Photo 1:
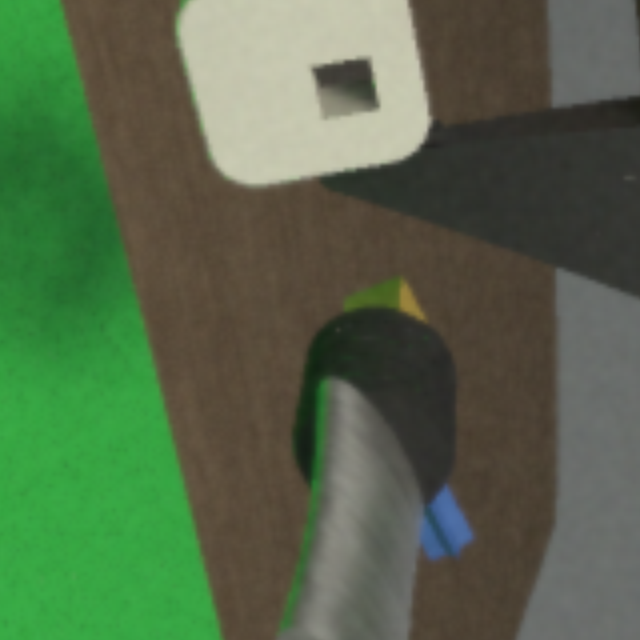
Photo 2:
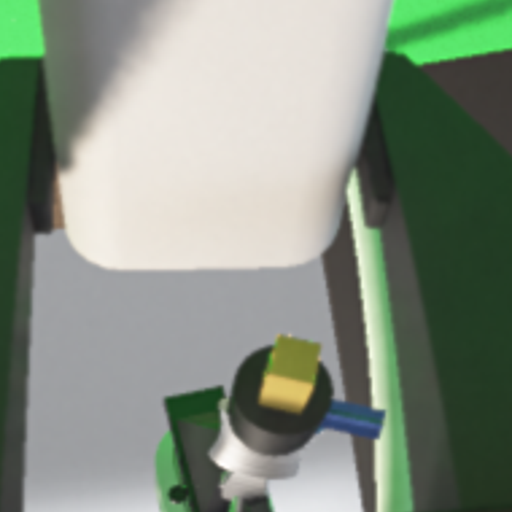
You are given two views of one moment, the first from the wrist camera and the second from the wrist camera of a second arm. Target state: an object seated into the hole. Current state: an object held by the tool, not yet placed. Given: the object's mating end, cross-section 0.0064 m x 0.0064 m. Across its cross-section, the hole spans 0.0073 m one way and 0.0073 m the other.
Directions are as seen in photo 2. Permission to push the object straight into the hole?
Not yet. Tilt the object's back end 7° to the near side, pivoting on its tip. Roll it 16° clockwise, as seen from its back end. Shift the object 11.6 mm left and 2.8 mm to the near side. Then push it straight in.

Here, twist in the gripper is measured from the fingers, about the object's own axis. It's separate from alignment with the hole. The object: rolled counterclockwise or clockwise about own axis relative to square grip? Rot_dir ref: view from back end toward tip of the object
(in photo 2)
Counterclockwise
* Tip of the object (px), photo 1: (387, 309)
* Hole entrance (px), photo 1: (345, 88)
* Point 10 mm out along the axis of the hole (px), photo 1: (350, 113)
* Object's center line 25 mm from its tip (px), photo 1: (374, 435)
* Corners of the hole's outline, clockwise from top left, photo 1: (310, 67), (369, 56), (380, 109), (322, 120)
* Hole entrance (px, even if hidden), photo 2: (225, 191)
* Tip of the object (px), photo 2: (295, 358)
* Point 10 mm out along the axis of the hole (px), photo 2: (220, 243)
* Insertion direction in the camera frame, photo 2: [-0.02, -0.65, -0.76]
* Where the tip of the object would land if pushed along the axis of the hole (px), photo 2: (340, 188)
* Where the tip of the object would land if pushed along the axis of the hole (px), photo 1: (364, 174)

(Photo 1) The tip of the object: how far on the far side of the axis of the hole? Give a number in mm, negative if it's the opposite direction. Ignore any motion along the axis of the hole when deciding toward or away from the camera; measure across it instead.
11.9

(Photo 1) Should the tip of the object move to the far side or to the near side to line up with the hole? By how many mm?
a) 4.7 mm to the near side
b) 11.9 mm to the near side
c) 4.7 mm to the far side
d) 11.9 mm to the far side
b
